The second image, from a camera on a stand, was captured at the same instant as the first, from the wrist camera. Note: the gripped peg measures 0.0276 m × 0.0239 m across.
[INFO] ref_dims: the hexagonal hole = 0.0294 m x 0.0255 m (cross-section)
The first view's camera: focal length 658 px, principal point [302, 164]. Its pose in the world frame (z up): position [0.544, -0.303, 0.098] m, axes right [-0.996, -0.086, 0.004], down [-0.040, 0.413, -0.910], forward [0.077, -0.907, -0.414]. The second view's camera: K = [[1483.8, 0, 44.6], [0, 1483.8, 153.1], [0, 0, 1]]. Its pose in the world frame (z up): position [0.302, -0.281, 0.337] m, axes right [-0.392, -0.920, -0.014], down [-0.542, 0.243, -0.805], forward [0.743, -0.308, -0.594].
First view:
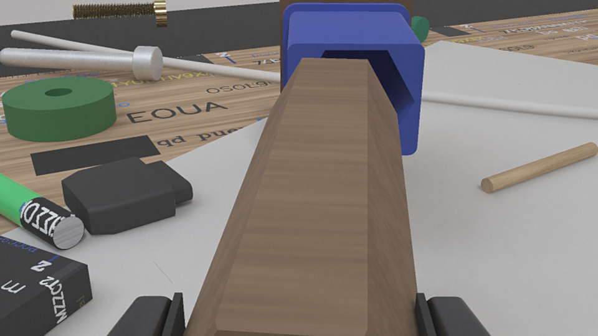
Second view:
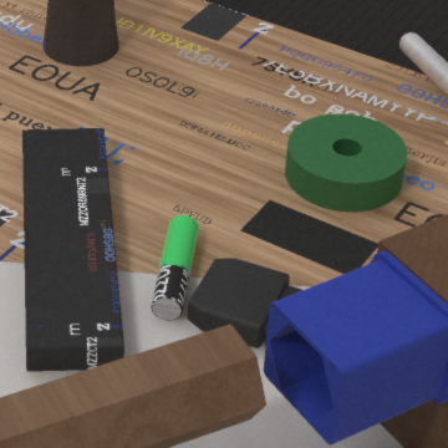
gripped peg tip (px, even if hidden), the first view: [333, 110]
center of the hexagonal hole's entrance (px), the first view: [354, 101]
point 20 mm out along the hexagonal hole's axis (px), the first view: [361, 131]
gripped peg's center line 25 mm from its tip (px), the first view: [327, 157]
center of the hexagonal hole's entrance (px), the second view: [300, 373]
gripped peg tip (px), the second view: [242, 371]
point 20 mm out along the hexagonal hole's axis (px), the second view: [240, 399]
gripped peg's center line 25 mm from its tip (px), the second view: [159, 398]
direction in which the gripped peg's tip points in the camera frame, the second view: [0.92, -0.25, 0.30]
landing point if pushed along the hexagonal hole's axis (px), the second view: [289, 352]
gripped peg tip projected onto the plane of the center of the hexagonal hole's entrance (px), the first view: [330, 88]
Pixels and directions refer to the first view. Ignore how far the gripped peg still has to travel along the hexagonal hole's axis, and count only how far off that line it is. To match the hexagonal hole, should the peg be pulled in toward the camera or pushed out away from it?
Pushed out
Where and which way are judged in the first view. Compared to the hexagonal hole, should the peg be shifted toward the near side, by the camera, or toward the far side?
Toward the far side, 4.3 mm.
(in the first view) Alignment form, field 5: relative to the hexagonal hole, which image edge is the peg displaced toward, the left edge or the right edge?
Left edge
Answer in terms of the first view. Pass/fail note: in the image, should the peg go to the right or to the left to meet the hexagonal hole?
To the right
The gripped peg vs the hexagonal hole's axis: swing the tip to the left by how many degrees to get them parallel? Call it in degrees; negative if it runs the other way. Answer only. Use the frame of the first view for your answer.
5
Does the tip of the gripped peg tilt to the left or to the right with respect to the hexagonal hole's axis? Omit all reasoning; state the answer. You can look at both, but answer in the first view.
right
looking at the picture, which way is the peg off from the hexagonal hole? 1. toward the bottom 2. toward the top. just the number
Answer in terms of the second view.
2
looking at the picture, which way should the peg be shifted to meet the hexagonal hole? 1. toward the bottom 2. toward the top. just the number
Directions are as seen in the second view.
1
